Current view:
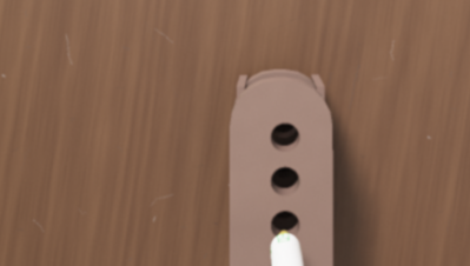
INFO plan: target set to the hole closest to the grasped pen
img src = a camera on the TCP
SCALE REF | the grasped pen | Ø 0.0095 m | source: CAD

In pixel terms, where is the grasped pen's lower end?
(283, 231)
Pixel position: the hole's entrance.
(285, 225)
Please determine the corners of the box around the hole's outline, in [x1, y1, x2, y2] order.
[270, 210, 299, 239]
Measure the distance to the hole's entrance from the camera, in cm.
23.7 cm
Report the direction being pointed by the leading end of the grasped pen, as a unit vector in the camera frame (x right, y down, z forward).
[-0.02, 0.03, 1.00]
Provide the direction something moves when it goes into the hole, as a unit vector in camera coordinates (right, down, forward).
[0.00, 0.00, 1.00]
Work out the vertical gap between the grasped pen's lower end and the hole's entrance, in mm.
3.7
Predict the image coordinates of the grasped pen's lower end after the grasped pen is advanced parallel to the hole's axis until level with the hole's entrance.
(283, 226)
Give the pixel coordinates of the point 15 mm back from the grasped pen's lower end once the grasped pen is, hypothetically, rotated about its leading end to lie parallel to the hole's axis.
(284, 249)
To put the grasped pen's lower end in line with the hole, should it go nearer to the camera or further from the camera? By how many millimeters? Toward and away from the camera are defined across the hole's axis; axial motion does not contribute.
0.5 mm nearer
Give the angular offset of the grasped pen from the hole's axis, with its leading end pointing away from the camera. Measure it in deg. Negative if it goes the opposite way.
+1
